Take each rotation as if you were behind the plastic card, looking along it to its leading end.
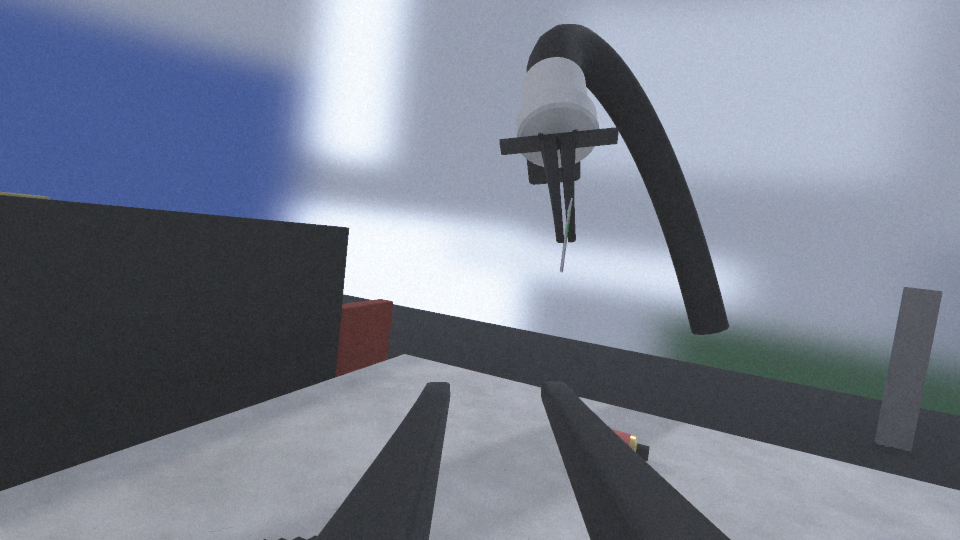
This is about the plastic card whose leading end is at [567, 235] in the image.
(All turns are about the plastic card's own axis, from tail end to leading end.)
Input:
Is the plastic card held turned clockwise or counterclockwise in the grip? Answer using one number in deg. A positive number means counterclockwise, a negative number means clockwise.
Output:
10
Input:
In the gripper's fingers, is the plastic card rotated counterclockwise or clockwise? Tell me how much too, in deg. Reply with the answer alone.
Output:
10 degrees counterclockwise
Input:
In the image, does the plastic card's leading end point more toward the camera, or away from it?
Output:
toward
